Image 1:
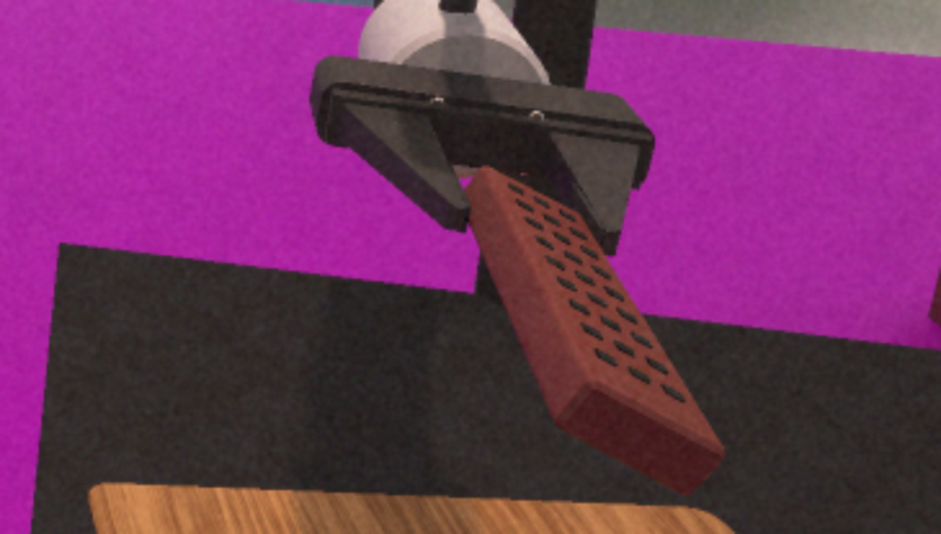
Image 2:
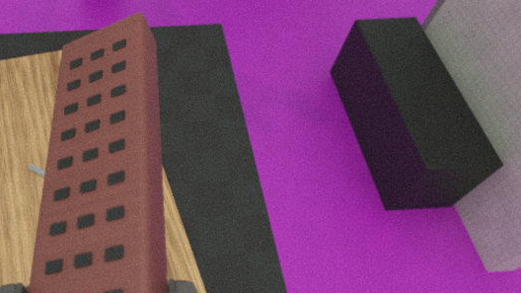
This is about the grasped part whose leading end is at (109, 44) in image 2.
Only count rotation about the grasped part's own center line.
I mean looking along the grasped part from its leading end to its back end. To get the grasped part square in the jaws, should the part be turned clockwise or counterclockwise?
Counterclockwise
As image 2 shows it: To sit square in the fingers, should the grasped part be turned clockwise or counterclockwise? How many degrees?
Clockwise, 21°
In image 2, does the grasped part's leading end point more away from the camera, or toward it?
Away
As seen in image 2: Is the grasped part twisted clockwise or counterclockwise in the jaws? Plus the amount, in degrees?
Counterclockwise, 21°
